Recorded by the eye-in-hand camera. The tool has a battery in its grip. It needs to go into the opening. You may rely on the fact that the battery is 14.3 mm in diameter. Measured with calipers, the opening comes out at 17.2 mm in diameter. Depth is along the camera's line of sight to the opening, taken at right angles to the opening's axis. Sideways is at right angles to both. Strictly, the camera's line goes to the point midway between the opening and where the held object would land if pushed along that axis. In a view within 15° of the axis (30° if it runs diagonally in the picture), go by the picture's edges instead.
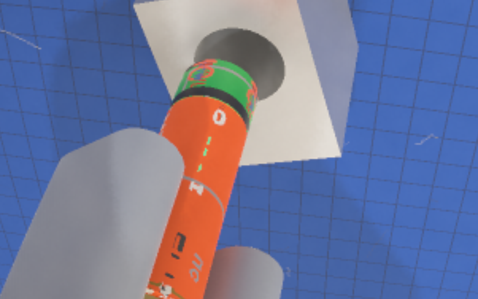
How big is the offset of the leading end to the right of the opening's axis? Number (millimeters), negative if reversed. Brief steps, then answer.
Leading end at (219, 90), opening at (239, 66)
Gap along the axis ≈ 6.0 mm
Pushed straight in, it lands at (226, 69)
Its miss has a component of 11.0 px left
Scale that way ≈ 5.39 px/mm
Offset = 11.0 / 5.39 = 2.0 mm
Final answer: -2.0

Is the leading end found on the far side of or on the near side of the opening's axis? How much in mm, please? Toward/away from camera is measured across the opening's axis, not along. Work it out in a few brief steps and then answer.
Leading end at (219, 90), opening at (239, 66)
Gap along the axis ≈ 6.0 mm
Pushed straight in, it lands at (226, 69)
Its miss has a component of 6.6 px to the far side
Scale that way ≈ 4.21 px/mm
Offset = 6.6 / 4.21 = 1.6 mm
Final answer: 1.6 mm to the far side
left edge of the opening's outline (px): (195, 51)
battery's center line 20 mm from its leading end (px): (192, 168)
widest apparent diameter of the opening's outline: 92 px
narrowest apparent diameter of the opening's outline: 72 px
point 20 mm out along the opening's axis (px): (215, 140)
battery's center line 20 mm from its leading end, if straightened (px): (194, 168)
